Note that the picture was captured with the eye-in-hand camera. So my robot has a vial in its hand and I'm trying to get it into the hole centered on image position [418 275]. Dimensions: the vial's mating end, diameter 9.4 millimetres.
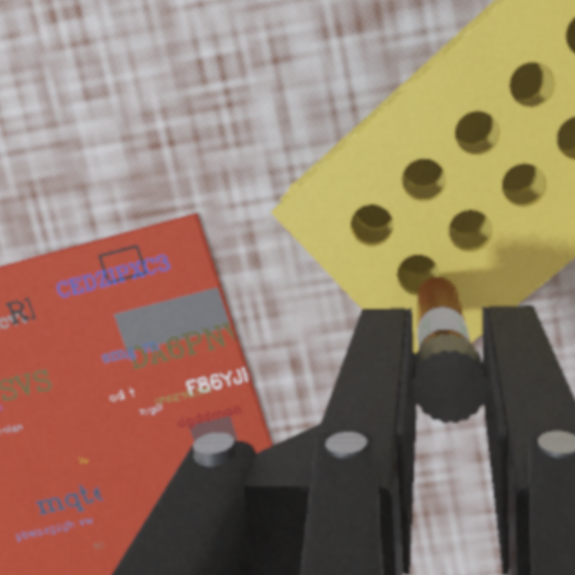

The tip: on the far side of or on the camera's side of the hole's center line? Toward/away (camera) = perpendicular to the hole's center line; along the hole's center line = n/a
Far side
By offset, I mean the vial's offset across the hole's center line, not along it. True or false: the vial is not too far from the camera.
False
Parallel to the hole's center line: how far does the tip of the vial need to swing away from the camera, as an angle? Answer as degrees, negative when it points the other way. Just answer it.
-6
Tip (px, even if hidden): (437, 296)
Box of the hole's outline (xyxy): [396, 254, 439, 295]
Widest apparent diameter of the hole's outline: 43 px
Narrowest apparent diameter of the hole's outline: 41 px
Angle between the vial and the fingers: 8 degrees
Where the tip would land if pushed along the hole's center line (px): (437, 291)
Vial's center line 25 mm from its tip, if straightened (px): (441, 336)
